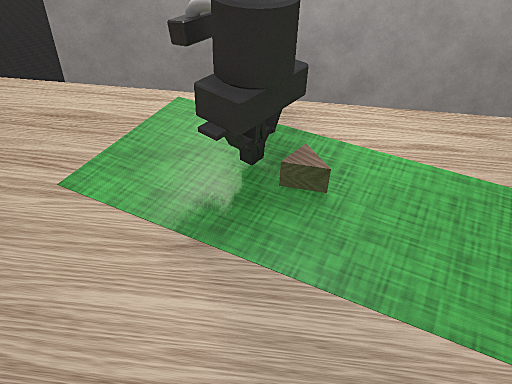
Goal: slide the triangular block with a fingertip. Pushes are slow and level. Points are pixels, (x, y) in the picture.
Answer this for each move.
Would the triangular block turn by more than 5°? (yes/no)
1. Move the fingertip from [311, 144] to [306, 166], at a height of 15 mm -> yes
